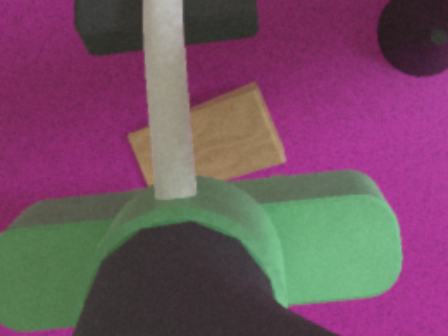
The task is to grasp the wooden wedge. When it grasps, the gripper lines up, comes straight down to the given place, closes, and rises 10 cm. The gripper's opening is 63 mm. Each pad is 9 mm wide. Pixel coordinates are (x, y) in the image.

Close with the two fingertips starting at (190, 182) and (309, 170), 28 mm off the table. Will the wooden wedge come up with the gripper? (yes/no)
no
